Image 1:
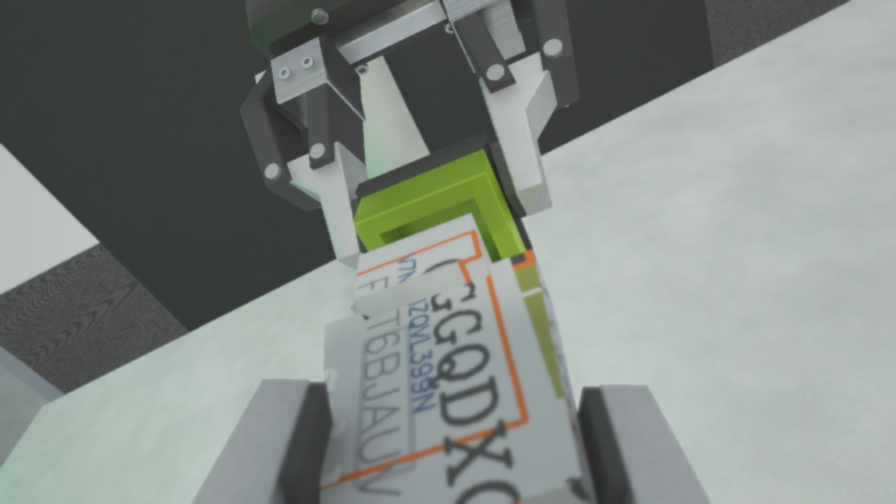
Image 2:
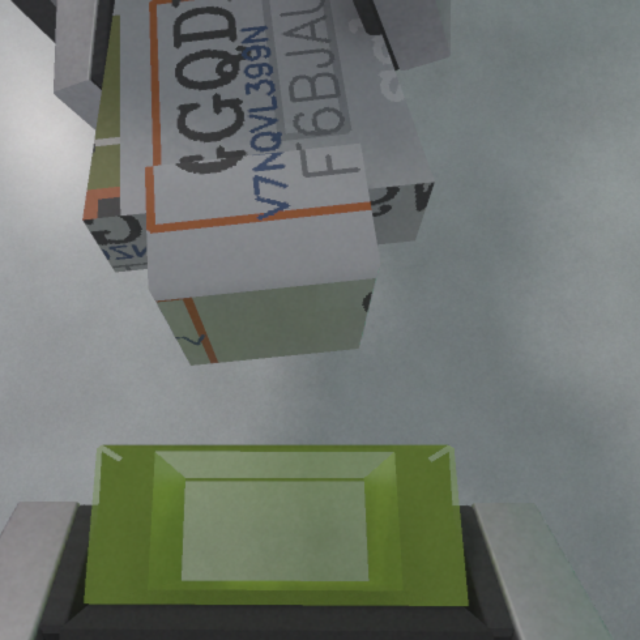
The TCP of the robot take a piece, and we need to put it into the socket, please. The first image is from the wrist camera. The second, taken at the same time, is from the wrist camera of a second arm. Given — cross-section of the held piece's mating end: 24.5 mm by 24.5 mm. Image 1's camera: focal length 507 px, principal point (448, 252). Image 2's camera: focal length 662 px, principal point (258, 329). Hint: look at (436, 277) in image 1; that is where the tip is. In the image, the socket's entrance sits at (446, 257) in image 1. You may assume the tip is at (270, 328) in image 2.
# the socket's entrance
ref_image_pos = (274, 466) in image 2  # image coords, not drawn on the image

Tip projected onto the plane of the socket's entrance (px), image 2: (270, 460)
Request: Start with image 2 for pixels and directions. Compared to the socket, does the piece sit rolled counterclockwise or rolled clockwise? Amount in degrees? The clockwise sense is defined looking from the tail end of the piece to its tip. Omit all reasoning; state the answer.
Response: 2° clockwise
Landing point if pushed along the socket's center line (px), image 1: (439, 239)
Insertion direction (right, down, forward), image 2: [0.00, 0.95, -0.32]
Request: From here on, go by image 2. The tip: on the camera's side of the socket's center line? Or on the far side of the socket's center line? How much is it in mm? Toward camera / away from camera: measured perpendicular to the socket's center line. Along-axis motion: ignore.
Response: 5.3 mm to the camera's side
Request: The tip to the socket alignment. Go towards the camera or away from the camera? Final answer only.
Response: Away
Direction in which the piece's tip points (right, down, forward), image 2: [0.08, 0.93, -0.35]
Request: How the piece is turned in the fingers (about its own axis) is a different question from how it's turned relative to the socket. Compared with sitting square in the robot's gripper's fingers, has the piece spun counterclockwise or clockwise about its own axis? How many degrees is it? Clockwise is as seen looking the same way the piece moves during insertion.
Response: 22° counterclockwise
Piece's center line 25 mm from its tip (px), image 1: (444, 358)
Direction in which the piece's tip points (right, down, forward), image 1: [-0.07, -0.52, 0.85]
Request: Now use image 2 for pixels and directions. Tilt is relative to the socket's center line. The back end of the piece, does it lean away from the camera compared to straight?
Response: Yes
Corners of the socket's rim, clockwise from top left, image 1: (378, 234), (474, 197), (511, 279), (422, 309)
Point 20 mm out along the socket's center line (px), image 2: (273, 312)
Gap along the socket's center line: 16.0 mm
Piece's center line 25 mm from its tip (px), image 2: (253, 155)
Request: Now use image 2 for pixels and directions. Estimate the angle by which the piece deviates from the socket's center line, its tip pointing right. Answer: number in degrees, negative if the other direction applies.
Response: 5
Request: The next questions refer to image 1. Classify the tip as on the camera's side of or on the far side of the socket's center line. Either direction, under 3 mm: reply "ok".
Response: Camera's side
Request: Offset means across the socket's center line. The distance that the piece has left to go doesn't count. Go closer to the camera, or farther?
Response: Farther.
